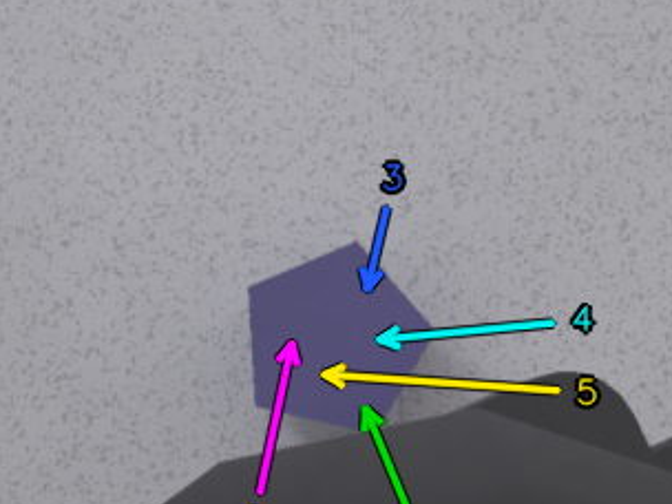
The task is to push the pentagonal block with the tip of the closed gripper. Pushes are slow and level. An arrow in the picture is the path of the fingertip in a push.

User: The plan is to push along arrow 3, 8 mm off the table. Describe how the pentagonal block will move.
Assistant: It slides along with almost no turn.
